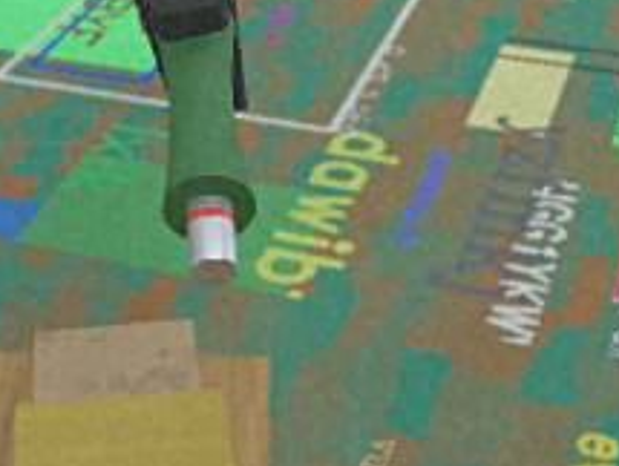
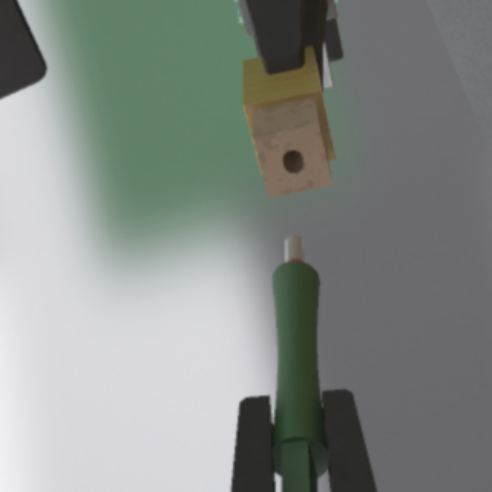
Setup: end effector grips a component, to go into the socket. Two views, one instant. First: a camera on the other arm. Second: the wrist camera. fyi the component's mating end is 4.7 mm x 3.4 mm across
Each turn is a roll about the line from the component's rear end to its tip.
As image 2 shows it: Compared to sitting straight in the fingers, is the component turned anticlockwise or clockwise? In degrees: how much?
Anticlockwise, 8°
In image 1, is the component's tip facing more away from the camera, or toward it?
Toward
